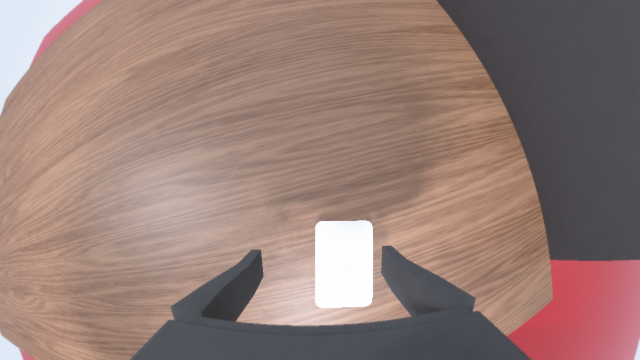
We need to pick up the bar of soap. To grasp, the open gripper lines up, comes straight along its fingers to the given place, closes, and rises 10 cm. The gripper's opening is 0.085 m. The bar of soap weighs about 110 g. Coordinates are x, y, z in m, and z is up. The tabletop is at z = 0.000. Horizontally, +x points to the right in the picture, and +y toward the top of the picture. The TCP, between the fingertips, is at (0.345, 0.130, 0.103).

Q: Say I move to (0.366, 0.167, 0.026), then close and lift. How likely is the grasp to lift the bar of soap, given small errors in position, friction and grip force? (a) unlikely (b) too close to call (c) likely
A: b

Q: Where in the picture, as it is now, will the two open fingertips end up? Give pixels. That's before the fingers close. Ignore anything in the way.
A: (300, 218) and (382, 215)

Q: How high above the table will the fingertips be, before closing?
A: 0.026 m

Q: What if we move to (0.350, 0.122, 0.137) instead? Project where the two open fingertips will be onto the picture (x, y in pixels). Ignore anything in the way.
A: (257, 284) and (404, 278)

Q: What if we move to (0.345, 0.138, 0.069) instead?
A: (272, 249) and (371, 246)
